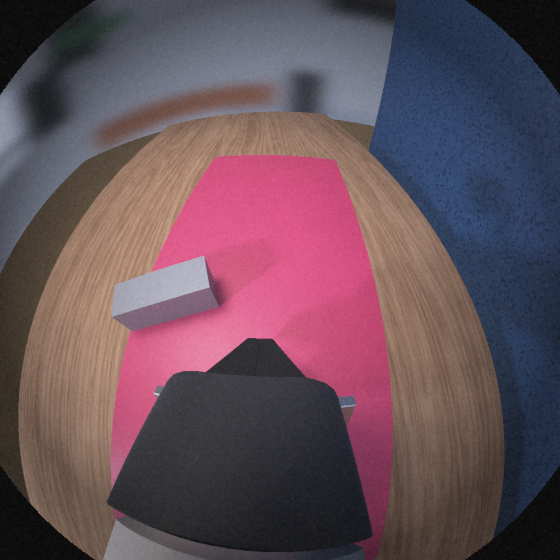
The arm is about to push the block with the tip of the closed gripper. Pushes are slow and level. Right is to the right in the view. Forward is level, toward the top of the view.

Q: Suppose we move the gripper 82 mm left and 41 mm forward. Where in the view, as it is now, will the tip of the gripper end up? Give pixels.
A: [162, 287]

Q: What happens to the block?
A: It slides, and turns counterclockwise by about 25° (seen from above).

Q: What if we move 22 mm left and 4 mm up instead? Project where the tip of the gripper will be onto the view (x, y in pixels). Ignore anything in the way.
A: [225, 341]

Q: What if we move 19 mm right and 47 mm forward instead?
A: [288, 283]

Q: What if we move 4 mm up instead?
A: [260, 343]

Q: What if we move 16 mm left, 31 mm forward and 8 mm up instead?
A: [238, 295]

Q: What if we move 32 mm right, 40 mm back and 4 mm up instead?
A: [314, 406]
